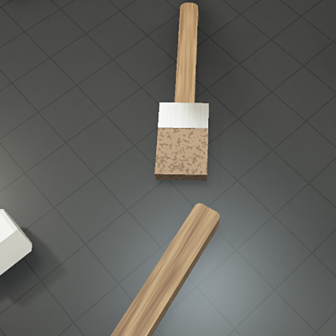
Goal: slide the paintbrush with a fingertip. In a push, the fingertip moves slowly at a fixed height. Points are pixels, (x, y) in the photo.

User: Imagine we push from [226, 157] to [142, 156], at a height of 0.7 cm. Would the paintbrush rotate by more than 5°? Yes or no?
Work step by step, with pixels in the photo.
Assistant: In the photo, it goes mostly left.
The center of mass is at [184, 102].
The push's line passes below the center of mass.
Pushing left, below the center of mass, turns it clockwise.
Answer: Yes
